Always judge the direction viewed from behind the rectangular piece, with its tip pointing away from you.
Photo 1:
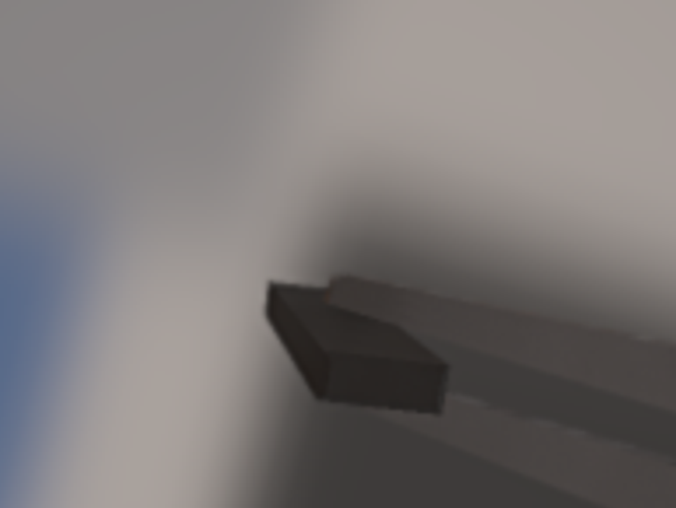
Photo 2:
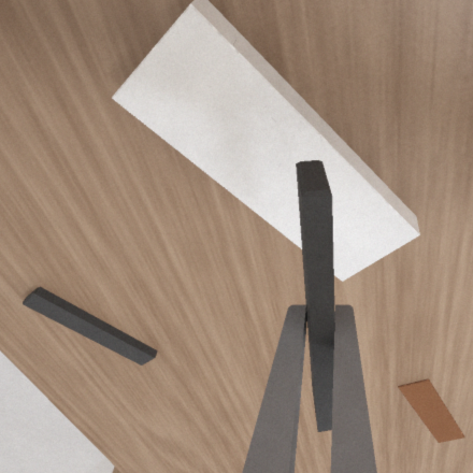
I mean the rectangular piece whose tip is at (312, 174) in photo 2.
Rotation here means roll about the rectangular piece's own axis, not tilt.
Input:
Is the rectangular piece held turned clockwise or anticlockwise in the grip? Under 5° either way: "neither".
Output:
clockwise
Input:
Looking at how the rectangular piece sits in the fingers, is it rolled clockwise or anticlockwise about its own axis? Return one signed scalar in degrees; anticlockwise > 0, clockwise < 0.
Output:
-10
